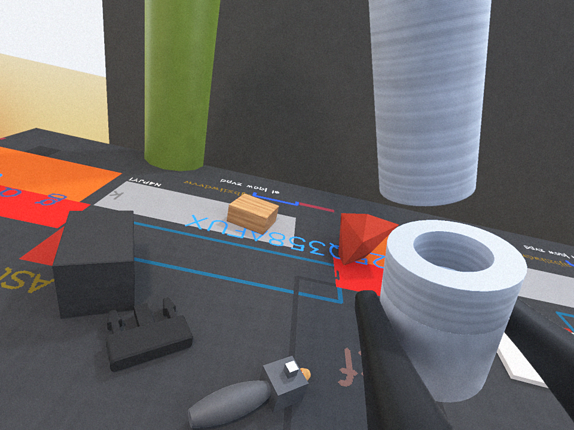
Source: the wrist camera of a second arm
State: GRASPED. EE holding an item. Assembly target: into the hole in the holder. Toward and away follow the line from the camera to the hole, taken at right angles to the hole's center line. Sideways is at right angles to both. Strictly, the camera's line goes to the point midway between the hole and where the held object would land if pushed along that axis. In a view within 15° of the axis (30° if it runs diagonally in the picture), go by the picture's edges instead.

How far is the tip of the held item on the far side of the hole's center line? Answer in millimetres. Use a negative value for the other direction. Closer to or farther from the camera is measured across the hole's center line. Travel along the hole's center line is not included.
-14.1
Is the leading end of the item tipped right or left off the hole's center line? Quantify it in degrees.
right, 8°
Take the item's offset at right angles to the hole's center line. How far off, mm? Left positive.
7.4 mm
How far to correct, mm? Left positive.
-7.4 mm
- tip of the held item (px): [425, 186]
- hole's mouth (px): [452, 249]
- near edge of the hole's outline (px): [449, 269]
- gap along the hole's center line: 20.2 mm
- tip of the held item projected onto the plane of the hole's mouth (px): [409, 275]
